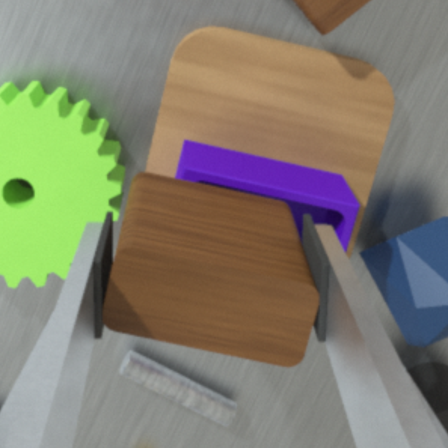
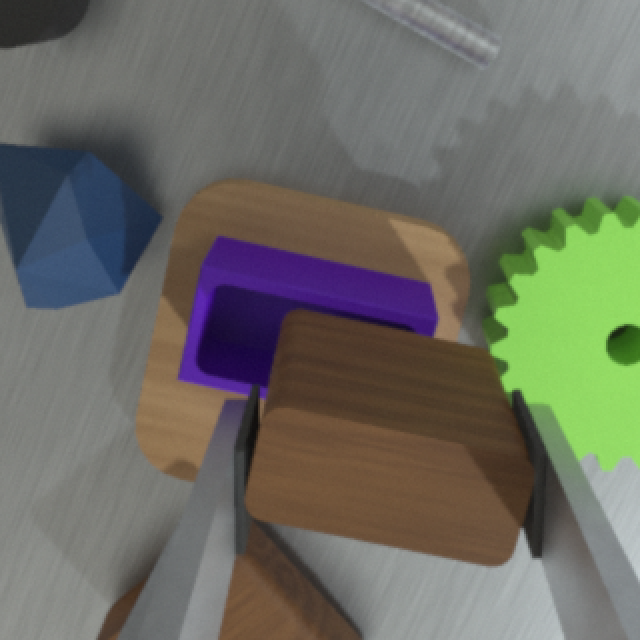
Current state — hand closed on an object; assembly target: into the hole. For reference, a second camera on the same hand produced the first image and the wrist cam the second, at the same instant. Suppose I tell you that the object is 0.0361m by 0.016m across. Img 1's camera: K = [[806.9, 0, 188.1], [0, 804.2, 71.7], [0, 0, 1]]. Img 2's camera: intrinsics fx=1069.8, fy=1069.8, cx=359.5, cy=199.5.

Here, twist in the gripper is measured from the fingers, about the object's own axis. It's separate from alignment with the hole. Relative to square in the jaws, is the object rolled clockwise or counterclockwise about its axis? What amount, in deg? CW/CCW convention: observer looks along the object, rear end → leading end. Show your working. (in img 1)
Across its leading end, its midline runs from [126, 202] to [284, 236]
Square in the fingers, that would run from [124, 218] to [287, 221]
So it's rolled about 12° clockwise
So: clockwise, 12°

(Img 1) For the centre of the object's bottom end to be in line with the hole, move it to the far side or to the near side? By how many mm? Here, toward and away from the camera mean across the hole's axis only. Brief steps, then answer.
Img 1: leading end at [206, 219], hole at [261, 228]
Img 2: leading end at [381, 373], hole at [307, 350]
Let g be the gap along the axis, d the offset away from img 1's camera, and s the offset to the right in img 1
s ≈ -11.9 mm
In img 1 it looks -4.5 mm out along the axis: 0.39 g + 0.92 d + 0.08 s = -4.5
In img 2 it looks 2.1 mm out along the axis: 0.34 g - 0.9 d + 0.27 s = 2.1
Solving: g = 2.6 mm, d = -4.9 mm
So: far side, 4.9 mm

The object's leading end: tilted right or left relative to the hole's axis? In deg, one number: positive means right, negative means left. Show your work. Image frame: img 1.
Leading end at [206, 219]
30 mm back along its center line: [208, 279]
If it were straight, that would be at [209, 280]
The difference has a component of 0.5 px left
At about 5.38 px/mm, that's 0.5 / 5.38 = 0.1 mm
Its rear end leans asin(0.1 / 30) = 0° that way
So: 0
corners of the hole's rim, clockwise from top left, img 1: [191, 177], [348, 212], [329, 278], [174, 244]
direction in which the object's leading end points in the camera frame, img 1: [0.00, -0.19, 0.98]
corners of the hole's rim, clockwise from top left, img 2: [211, 280], [423, 328], [400, 417], [191, 371]
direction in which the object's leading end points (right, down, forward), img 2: [-0.01, -0.21, 0.98]
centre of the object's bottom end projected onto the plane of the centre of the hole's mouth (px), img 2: [381, 367]
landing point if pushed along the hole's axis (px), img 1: [205, 215]

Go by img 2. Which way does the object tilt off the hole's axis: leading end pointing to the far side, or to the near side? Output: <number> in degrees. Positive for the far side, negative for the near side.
0
